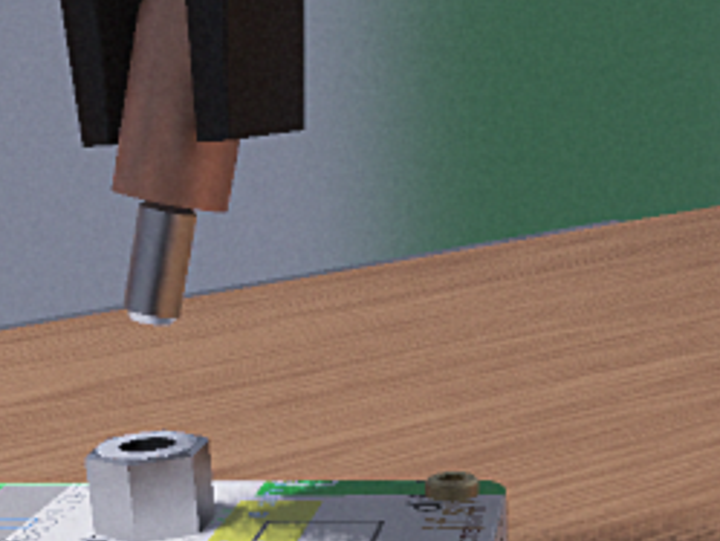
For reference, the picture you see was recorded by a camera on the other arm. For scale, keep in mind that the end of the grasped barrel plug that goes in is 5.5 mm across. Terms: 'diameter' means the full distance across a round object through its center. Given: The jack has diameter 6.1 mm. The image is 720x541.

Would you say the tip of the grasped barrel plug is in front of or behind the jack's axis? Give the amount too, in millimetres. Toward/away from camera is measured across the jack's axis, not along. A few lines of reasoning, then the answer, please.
Tip at [149, 320], jack at [147, 445]
Gap along the axis ≈ 13.4 mm
Pushed straight in, it lands at [163, 459]
Its miss has a component of 15.7 px toward the viewer
Scale that way ≈ 2.5 px/mm
Offset = 15.7 / 2.5 = 6.3 mm
So: in front, 6.3 mm

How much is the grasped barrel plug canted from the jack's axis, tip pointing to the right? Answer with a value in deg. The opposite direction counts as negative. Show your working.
Tip at [149, 320]
20 mm back along its center line: [186, 97]
If it were straight, that would be at [126, 94]
The difference has a component of 59.5 px to the right
At about 11.22 px/mm, that's 59.5 / 11.22 = 5.3 mm
Its upper end leans asin(5.3 / 20) = 15° that way, so its tip points to the left
So: -15

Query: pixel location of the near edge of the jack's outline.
[147, 452]

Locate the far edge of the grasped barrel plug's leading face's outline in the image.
[149, 317]

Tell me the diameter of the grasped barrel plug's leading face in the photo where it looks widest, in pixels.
40 px

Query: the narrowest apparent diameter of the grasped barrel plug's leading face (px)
6 px

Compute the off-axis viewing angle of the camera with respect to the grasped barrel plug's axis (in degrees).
82 degrees
